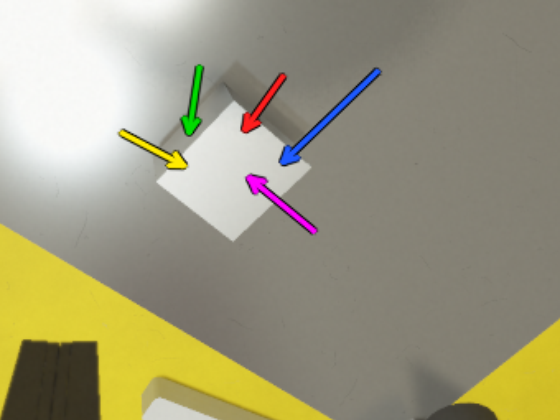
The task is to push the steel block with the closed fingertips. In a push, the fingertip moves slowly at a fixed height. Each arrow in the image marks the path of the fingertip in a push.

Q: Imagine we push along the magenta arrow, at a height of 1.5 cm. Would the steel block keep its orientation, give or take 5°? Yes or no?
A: Yes

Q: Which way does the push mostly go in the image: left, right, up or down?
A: left

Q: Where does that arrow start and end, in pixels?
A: From (313, 230) to (249, 178)
